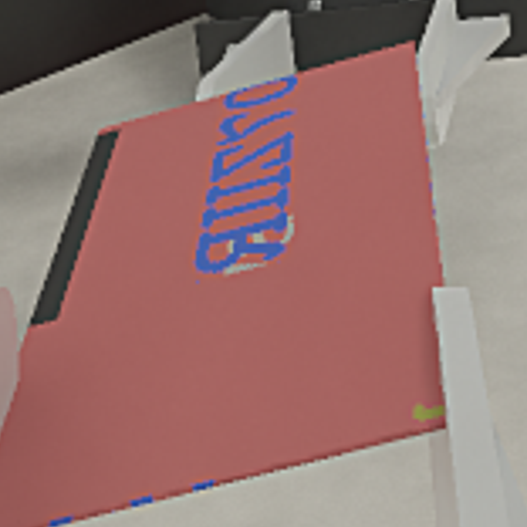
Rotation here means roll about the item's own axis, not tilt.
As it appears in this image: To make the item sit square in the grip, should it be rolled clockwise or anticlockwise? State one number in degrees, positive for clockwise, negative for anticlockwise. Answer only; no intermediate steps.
17.0
